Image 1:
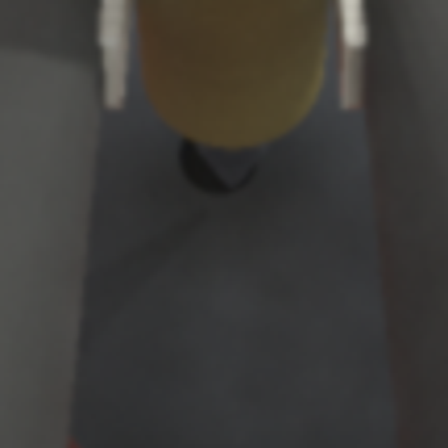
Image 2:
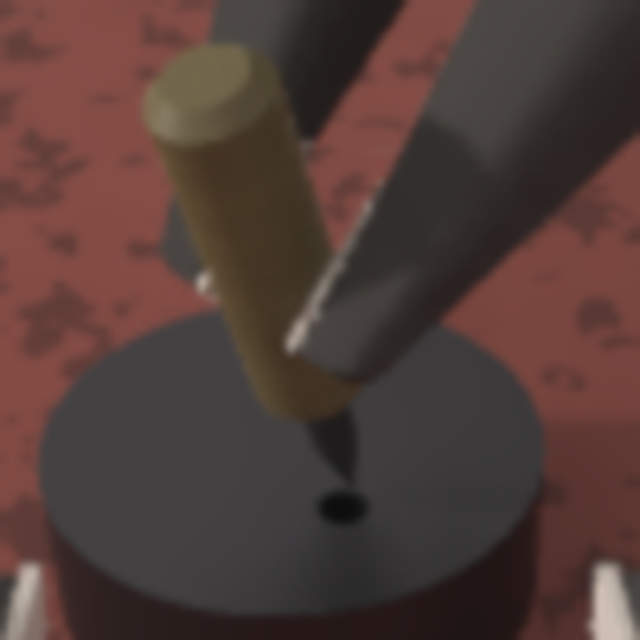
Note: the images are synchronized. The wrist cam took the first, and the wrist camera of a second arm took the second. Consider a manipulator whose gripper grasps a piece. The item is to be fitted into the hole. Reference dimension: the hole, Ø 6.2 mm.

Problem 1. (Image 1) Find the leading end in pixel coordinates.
(232, 182)
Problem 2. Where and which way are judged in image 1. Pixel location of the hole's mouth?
(218, 154)
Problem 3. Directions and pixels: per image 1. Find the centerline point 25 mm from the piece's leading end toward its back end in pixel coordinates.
(232, 18)
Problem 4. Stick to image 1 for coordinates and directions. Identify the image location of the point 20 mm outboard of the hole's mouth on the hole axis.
(221, 105)
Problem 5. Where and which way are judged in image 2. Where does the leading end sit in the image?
(351, 483)
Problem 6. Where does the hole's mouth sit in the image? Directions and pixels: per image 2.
(342, 507)
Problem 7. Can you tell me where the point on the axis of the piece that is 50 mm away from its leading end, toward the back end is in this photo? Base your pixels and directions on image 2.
(230, 148)
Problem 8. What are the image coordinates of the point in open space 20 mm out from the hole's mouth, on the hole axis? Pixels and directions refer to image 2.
(337, 361)
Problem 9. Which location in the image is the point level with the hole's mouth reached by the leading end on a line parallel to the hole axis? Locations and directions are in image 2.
(352, 493)
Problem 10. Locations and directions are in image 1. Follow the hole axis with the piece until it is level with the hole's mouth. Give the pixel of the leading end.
(232, 185)
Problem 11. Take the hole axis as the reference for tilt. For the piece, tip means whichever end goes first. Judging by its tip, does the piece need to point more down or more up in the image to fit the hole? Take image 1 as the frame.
up
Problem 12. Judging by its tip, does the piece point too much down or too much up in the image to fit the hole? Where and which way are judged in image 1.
down
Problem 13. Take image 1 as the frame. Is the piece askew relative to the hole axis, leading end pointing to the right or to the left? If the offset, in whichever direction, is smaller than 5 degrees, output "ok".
ok
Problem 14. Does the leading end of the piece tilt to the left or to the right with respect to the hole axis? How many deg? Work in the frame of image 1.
Right, 0.9 degrees
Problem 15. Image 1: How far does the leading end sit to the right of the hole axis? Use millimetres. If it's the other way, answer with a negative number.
1.0
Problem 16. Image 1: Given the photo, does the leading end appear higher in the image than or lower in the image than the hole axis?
Lower
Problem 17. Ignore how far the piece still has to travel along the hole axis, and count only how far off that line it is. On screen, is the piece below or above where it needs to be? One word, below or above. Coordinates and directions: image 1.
below
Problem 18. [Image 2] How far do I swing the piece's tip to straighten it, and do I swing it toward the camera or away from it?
11.8°, toward the camera
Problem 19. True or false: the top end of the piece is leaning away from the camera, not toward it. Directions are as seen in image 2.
False
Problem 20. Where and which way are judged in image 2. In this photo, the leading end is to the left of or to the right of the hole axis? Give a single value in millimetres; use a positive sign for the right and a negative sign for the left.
1.1
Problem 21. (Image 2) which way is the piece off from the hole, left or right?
right
